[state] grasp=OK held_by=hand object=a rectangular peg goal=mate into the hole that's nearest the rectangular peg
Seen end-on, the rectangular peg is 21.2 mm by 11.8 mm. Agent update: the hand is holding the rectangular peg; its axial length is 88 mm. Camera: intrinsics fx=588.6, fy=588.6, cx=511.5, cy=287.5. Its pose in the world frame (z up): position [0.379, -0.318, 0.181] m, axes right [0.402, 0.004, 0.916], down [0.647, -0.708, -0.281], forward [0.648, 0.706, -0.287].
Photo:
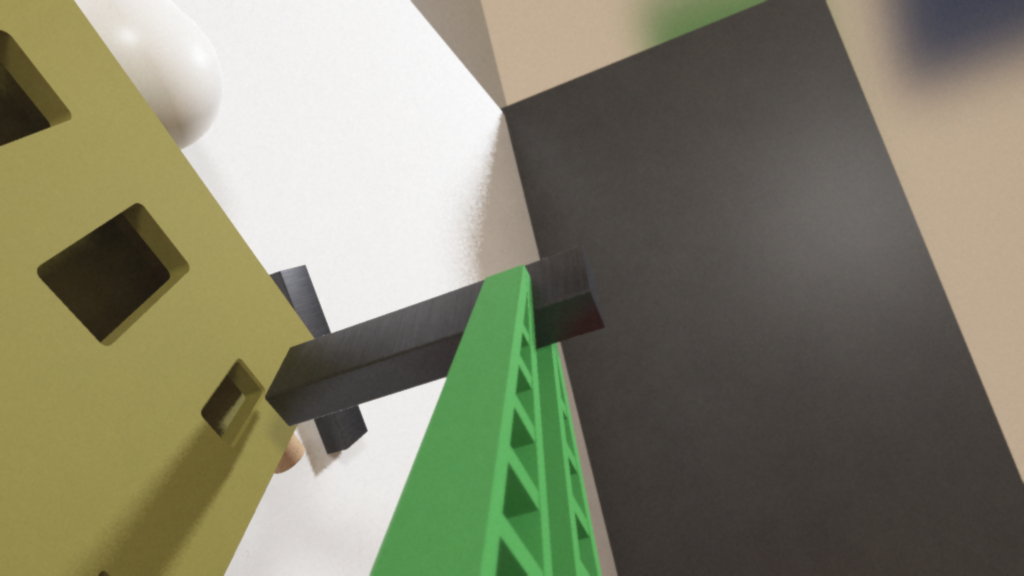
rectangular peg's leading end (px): x=290, y=385
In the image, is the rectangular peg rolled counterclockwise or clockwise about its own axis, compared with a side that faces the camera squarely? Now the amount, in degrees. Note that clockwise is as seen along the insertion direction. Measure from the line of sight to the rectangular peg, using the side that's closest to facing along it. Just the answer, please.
counterclockwise, 33 degrees
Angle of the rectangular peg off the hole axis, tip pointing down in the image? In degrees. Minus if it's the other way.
0
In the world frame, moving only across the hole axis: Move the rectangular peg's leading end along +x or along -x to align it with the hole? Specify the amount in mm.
-x, 5.7 mm
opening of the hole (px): x=235, y=401
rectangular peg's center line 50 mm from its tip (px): x=453, y=331
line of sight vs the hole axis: 50 degrees
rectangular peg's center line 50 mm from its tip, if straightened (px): x=453, y=329
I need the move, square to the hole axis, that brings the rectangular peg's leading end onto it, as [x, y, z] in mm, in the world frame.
[-5.7, -4.9, 0.5]
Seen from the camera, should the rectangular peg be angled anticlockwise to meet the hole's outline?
No
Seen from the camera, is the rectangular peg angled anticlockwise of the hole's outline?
Yes
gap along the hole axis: 12.1 mm
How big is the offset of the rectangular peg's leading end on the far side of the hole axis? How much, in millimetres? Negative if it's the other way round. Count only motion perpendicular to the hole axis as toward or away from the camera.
7.5
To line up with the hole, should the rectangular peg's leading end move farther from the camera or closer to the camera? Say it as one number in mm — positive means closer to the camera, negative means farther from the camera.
7.5
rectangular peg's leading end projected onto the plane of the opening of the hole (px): x=254, y=397
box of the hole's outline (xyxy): [201, 359, 265, 446]
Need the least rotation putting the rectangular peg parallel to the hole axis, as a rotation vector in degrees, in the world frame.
[0, 0, 0]
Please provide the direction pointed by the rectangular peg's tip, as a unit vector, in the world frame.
[-0.02, -0.07, -1.00]
